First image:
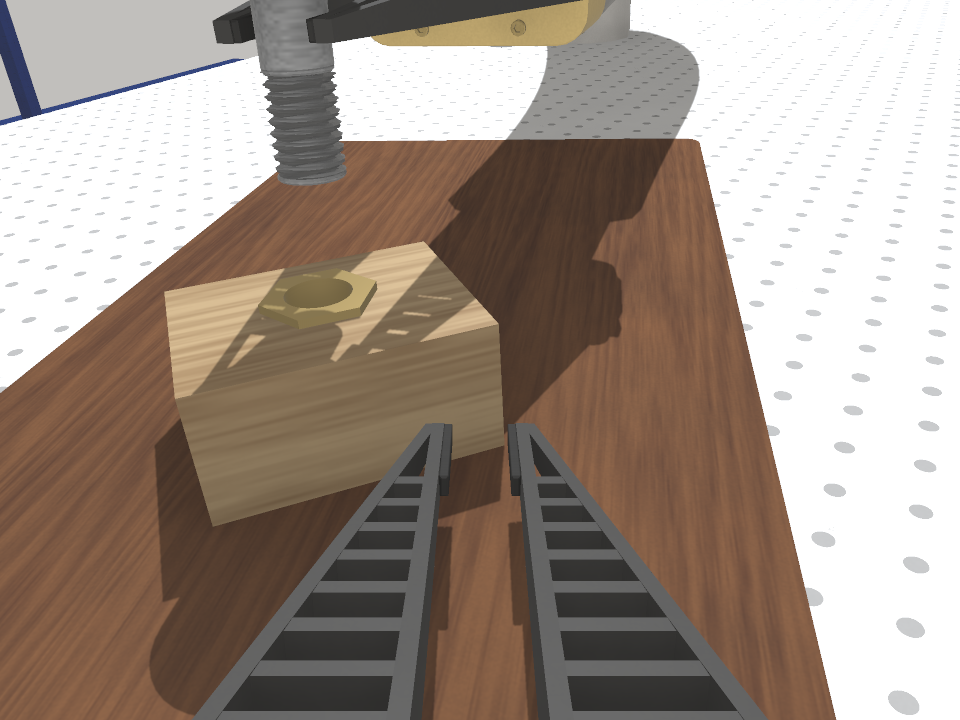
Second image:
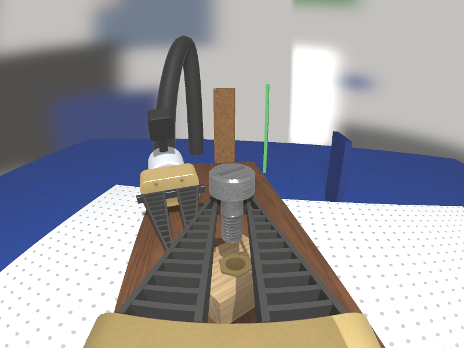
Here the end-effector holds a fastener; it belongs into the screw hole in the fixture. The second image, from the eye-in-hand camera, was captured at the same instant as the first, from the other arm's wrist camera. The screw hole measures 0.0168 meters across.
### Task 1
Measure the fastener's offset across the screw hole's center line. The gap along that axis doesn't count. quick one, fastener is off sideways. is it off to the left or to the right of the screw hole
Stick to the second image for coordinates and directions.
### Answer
to the left
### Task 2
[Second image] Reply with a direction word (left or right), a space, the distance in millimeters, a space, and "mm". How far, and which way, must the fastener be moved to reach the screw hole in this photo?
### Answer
right 3.0 mm
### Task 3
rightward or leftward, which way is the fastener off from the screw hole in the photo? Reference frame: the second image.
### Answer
leftward
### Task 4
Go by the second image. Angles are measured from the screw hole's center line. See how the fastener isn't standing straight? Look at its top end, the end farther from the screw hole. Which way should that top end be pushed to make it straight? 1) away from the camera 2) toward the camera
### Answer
1
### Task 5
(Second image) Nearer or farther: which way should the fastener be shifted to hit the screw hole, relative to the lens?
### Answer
Farther
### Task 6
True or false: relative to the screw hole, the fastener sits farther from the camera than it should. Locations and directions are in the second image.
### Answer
False
